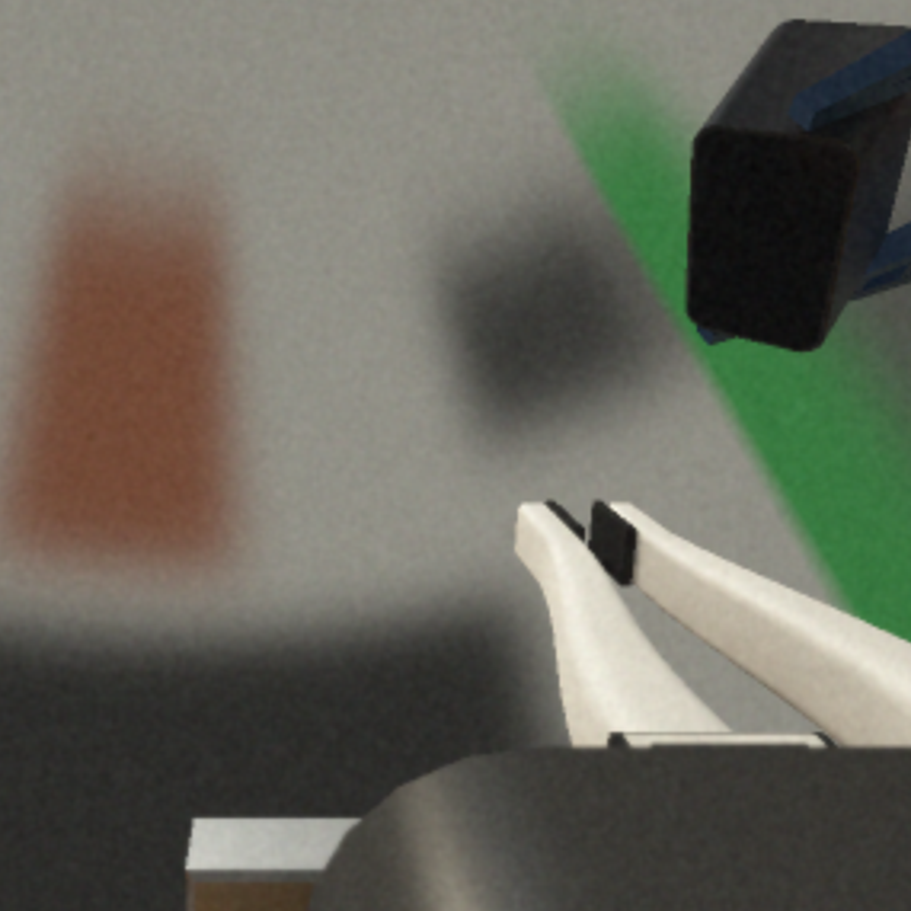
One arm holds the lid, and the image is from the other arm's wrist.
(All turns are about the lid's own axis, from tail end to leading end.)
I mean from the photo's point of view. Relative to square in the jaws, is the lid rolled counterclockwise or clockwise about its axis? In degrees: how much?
Counterclockwise, 14°
